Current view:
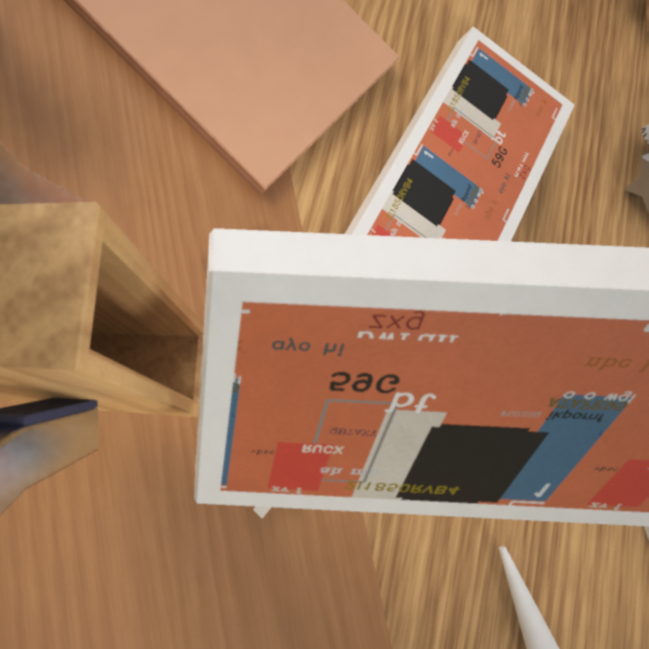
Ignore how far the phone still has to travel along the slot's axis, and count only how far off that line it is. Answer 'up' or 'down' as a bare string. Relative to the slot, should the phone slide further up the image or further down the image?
up
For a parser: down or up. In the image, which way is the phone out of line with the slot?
down
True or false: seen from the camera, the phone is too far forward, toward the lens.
True
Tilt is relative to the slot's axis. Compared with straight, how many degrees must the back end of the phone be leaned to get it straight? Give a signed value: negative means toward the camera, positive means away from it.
-13.6°
